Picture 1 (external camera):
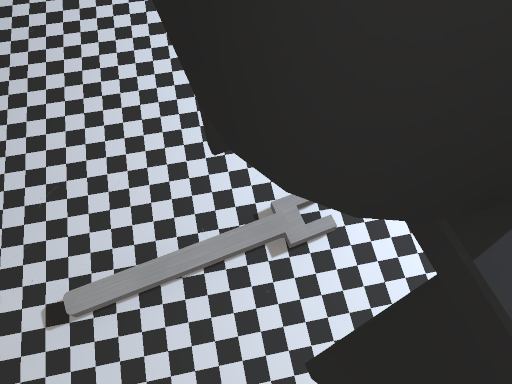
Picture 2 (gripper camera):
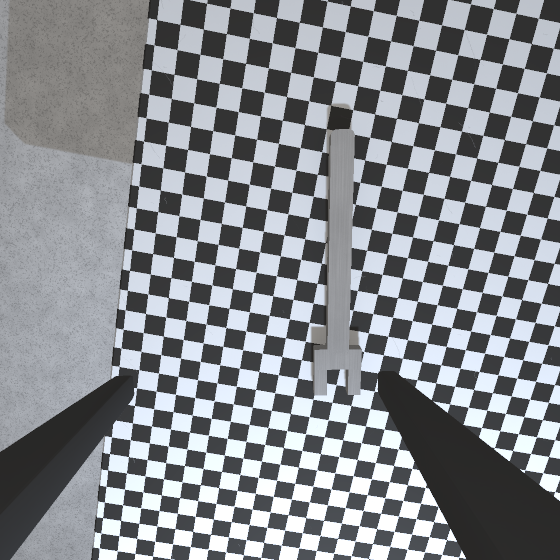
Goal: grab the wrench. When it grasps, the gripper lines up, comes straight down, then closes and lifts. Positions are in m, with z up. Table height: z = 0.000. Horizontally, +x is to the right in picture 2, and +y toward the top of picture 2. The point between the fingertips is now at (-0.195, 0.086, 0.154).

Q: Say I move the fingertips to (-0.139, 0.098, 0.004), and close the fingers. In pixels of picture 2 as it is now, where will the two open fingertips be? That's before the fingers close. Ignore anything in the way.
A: (281, 280) and (399, 278)

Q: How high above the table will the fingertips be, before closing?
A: 0.004 m

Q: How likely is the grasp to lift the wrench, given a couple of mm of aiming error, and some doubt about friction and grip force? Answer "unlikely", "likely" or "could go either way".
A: likely
